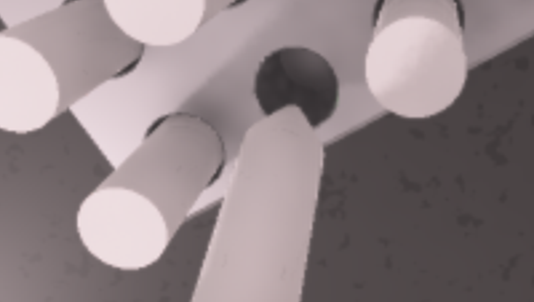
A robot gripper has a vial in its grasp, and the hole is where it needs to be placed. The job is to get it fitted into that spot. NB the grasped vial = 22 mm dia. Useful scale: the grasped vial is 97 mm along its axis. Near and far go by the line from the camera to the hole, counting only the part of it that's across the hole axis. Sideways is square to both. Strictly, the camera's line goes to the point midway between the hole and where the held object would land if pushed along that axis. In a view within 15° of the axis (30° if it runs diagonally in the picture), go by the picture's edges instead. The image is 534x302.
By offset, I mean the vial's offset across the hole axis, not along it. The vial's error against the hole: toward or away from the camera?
Away
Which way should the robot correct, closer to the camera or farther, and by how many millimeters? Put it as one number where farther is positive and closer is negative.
-3.8 mm
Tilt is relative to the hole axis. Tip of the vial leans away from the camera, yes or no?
No
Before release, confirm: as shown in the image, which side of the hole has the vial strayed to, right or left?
Right
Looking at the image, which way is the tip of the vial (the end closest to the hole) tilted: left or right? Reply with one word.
left
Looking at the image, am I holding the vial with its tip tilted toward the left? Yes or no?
Yes
